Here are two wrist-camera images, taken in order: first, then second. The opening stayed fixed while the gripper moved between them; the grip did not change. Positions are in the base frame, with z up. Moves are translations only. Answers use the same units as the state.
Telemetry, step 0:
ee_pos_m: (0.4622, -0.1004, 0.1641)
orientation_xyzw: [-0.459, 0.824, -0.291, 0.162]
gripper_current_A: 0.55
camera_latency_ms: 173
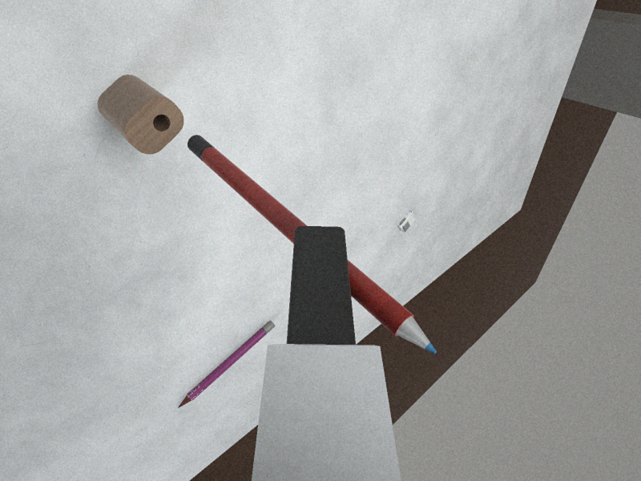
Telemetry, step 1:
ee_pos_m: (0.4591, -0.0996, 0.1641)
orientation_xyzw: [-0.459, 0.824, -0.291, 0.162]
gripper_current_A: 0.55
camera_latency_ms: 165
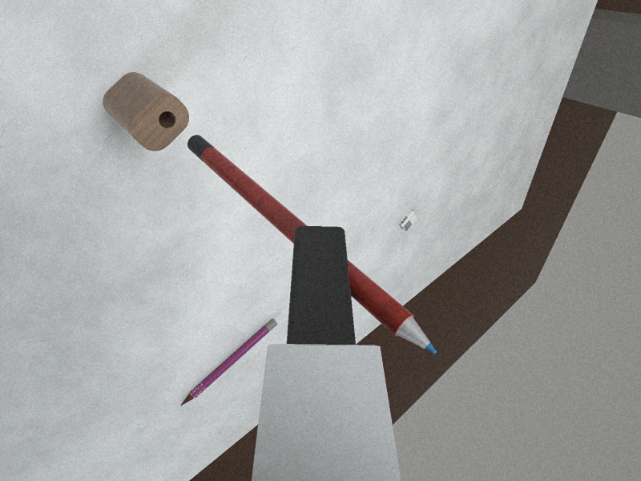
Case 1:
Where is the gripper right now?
(0.4591, -0.0996, 0.1641)
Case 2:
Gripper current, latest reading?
0.55 A
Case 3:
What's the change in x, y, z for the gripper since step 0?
(-0.0031, 0.0008, 0.0000)
